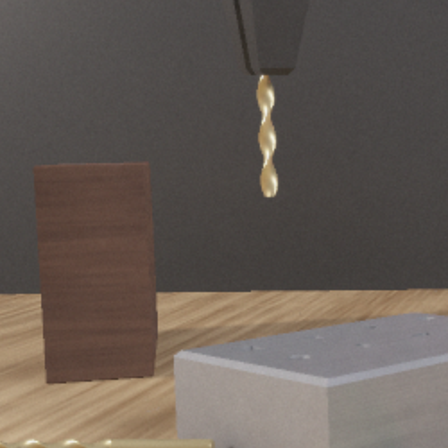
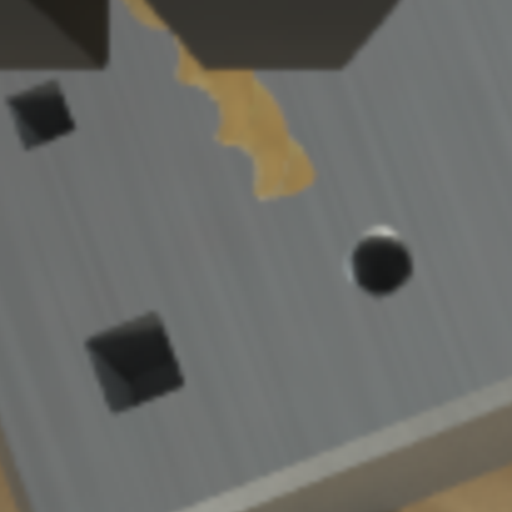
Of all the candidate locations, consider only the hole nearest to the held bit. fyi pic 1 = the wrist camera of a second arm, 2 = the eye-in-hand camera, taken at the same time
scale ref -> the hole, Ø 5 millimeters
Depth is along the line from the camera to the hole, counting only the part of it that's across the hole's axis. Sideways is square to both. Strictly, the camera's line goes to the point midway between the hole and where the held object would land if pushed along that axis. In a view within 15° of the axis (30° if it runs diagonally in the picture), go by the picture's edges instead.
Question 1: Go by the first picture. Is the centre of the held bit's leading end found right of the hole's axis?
no
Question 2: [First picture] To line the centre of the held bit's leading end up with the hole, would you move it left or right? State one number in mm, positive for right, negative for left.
+6
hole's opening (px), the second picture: [379, 262]
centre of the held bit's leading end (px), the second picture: [283, 181]
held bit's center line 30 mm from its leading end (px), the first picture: [265, 77]
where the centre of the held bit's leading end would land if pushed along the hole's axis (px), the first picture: [276, 359]
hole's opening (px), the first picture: [298, 357]
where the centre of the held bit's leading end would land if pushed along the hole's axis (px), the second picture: [379, 334]
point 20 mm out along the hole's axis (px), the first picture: [295, 281]
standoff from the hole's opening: 42 mm
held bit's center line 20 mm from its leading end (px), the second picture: [219, 76]
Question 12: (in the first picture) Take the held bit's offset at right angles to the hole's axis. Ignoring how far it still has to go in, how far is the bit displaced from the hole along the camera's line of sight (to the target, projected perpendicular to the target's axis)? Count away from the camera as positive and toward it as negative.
-2 mm
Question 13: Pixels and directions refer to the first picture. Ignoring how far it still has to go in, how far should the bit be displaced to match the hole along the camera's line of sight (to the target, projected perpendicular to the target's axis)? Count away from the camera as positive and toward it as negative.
+2 mm
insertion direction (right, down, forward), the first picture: [0.02, 1.00, 0.09]
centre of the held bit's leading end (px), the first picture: [269, 196]
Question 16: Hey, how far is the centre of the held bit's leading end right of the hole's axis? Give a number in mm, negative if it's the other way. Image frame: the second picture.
-3
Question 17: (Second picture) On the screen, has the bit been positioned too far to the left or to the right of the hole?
It has been positioned too far to the left.
